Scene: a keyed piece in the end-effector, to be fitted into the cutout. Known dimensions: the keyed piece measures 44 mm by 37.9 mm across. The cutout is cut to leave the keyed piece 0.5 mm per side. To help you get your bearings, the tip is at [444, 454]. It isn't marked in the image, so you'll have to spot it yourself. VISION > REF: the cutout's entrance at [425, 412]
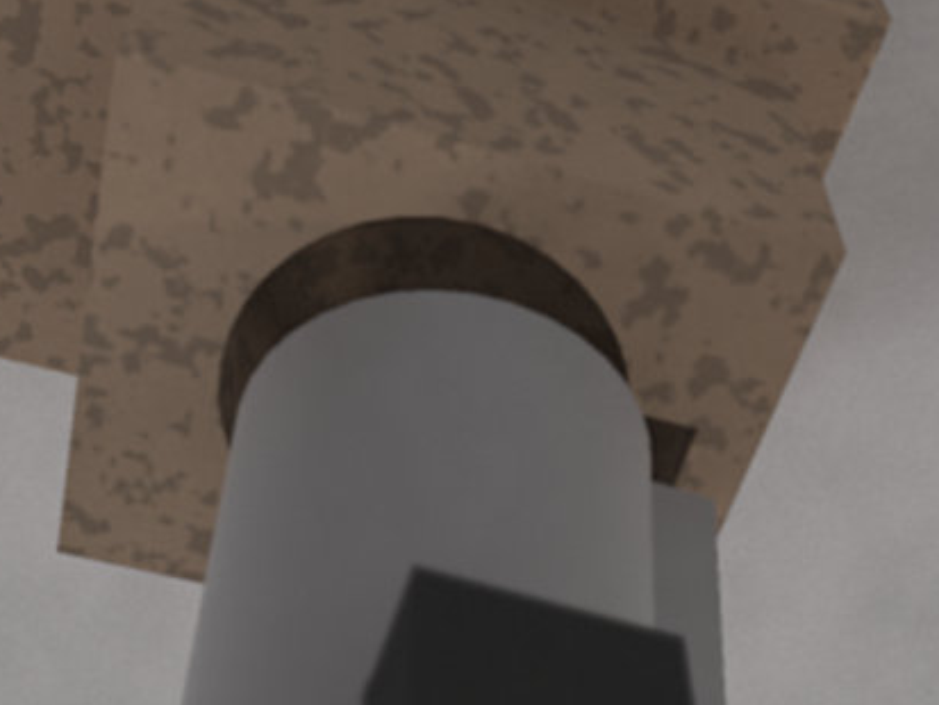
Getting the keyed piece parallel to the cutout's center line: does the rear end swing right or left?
Right
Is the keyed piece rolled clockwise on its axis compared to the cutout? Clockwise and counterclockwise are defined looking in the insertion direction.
Yes
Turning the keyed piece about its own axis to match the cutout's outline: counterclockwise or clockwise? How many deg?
3° counterclockwise
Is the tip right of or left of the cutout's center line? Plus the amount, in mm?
2 mm right
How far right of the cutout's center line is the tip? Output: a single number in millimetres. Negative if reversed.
+2
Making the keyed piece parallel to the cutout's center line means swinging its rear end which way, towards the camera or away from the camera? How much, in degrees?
9° towards
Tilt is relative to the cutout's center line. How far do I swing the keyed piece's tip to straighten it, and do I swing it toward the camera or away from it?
9°, away from the camera
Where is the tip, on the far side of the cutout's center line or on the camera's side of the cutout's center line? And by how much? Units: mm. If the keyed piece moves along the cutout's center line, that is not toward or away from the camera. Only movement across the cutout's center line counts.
1 mm to the far side
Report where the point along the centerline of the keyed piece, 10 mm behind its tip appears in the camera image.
[437, 532]
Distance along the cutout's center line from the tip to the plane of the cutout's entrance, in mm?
6 mm
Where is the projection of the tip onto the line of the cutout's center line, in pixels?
[423, 448]
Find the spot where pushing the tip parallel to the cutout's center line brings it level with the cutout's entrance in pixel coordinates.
[445, 418]
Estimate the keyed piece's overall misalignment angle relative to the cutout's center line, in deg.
10
